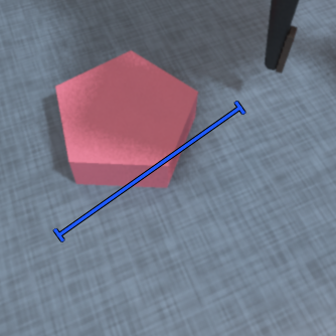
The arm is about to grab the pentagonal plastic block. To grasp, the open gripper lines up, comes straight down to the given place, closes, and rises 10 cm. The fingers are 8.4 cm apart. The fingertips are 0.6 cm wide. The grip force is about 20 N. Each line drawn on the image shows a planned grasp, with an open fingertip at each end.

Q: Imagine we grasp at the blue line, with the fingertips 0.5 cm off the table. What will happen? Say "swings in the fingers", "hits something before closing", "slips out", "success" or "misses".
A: slips out
